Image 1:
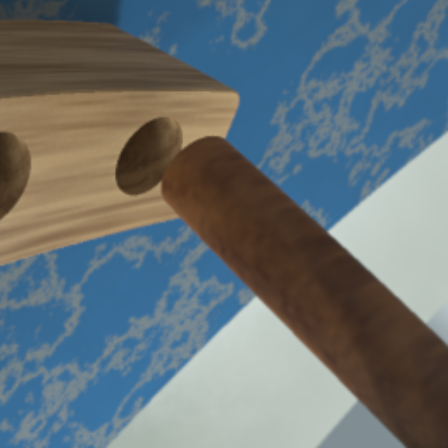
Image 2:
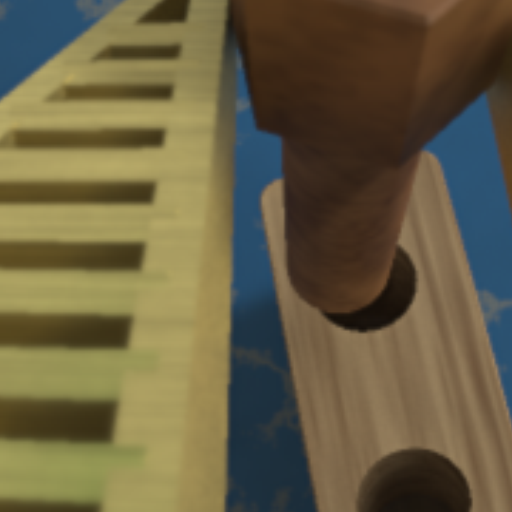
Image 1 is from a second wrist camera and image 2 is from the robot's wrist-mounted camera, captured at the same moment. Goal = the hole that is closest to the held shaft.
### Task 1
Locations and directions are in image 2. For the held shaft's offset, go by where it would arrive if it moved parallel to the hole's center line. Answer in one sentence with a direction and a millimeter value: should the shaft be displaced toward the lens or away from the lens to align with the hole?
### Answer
It should be displaced 1.8 mm away from the lens.
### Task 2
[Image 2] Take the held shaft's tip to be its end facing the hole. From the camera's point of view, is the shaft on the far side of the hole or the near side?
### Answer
The near side
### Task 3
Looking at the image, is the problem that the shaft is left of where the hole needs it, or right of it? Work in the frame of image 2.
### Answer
It's left of it.
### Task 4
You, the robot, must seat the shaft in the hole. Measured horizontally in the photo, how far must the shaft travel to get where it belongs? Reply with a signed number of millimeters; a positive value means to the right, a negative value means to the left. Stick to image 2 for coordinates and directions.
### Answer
+3.8 mm
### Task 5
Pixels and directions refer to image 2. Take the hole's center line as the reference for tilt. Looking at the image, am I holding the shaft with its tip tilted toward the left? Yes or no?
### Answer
Yes
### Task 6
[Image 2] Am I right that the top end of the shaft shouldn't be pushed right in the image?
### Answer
Yes
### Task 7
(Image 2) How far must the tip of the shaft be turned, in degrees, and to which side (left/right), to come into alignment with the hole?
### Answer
5 degrees, right
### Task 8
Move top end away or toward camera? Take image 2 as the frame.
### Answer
away
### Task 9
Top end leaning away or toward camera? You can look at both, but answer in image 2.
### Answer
toward
